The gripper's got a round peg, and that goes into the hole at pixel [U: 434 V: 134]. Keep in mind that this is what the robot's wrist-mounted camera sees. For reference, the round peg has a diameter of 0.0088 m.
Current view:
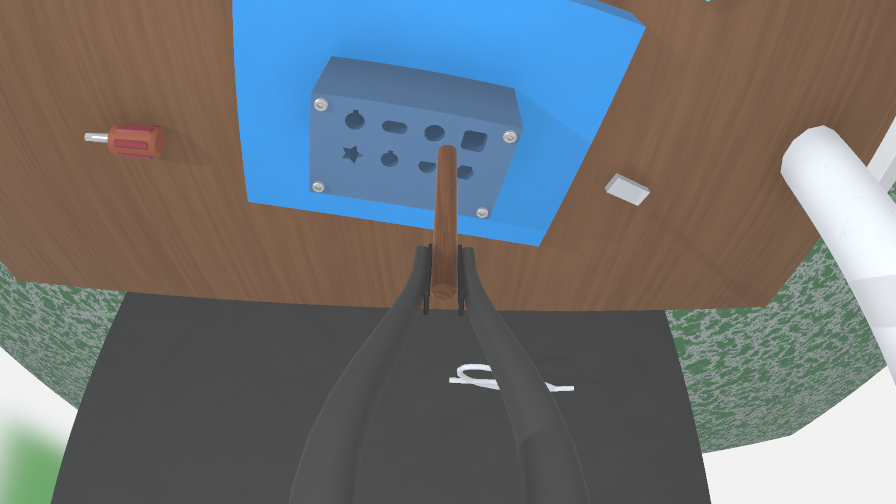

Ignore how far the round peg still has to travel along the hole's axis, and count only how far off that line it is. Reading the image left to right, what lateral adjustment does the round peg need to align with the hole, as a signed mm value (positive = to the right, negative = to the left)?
-6 mm
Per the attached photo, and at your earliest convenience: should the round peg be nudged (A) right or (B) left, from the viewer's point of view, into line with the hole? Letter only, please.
B
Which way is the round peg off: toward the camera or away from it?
Toward the camera, 6 mm.
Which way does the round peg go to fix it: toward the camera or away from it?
Away from the camera, 6 mm.
